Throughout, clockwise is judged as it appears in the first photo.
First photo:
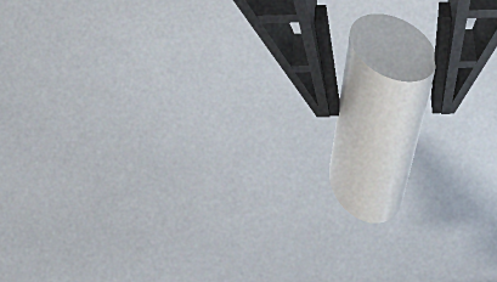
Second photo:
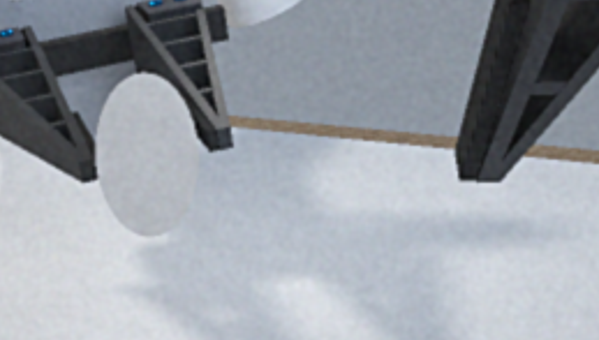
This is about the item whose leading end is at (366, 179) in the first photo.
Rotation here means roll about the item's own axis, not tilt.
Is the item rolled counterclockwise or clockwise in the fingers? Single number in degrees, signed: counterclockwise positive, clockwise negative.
10.3

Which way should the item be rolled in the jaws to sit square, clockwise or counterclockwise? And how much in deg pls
10.3° clockwise

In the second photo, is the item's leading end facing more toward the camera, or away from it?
Toward
